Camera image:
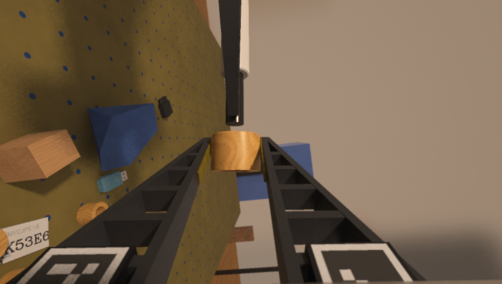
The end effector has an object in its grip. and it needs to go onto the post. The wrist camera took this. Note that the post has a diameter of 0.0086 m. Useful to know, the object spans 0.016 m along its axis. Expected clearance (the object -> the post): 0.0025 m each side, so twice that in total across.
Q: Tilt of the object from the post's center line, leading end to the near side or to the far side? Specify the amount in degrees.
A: 0.0 degrees

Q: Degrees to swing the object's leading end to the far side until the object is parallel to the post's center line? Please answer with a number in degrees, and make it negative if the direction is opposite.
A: 0.0

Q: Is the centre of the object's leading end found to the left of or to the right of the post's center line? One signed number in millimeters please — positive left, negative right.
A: -0.6

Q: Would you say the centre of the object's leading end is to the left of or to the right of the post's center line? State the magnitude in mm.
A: right, 0.6 mm
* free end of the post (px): (234, 124)
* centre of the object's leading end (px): (235, 136)
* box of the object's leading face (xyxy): [211, 130, 259, 140]
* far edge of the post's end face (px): (234, 126)
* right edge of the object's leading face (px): (259, 136)
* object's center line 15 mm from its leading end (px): (235, 168)
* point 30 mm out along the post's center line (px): (234, 189)
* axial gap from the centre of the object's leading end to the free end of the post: 5.3 mm
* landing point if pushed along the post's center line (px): (235, 125)
